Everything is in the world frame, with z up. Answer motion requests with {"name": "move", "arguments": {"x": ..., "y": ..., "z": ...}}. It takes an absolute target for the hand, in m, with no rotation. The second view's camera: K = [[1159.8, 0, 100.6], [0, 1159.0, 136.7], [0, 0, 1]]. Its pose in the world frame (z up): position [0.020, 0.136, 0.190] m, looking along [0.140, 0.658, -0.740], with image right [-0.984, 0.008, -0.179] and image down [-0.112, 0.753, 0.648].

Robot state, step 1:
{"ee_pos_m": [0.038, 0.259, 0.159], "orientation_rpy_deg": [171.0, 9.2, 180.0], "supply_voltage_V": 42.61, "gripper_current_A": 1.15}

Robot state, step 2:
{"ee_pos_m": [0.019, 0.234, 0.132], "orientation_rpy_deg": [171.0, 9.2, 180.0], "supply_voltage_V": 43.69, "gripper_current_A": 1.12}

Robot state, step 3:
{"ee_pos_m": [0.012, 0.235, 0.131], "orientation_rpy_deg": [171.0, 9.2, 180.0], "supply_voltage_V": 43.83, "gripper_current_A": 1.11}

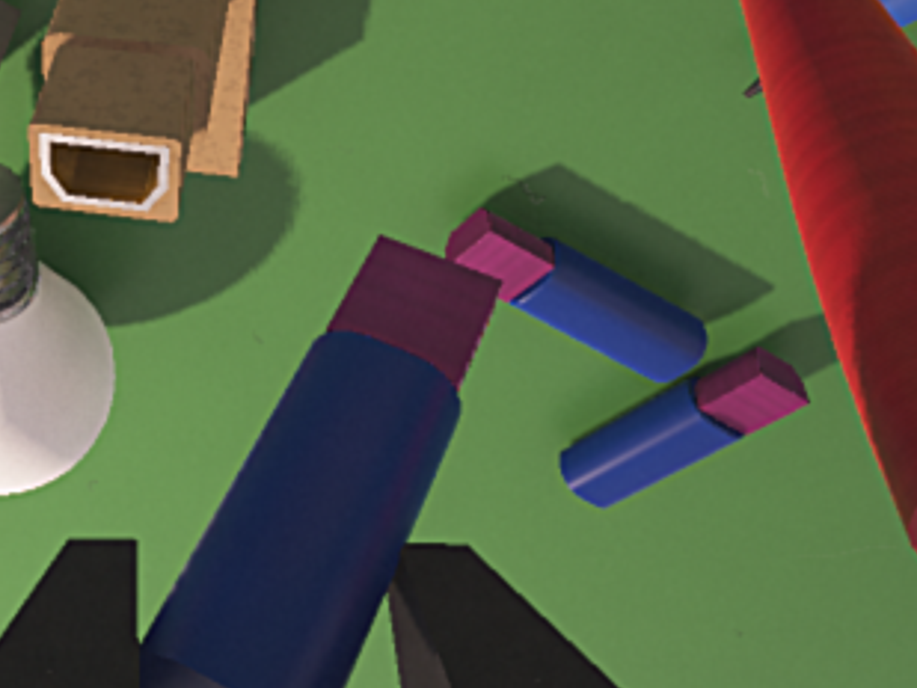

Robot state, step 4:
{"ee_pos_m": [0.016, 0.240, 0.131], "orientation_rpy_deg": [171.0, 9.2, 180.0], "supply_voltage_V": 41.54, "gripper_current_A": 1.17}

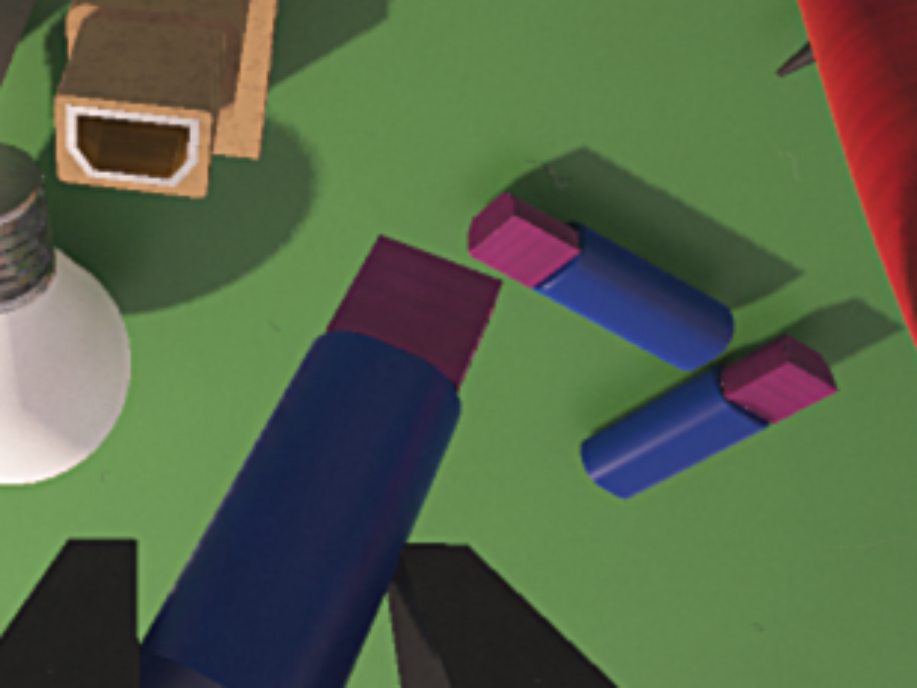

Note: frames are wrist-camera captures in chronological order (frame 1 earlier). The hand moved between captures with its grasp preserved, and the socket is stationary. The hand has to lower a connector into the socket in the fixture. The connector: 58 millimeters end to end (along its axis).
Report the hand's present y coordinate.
0.240
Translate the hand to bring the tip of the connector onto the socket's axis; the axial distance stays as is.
{"name": "move", "arguments": {"x": 0.055, "y": 0.239, "z": 0.131}}
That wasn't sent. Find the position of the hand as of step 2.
[0.019, 0.234, 0.132]
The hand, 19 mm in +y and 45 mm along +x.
{"name": "move", "arguments": {"x": 0.061, "y": 0.259, "z": 0.131}}
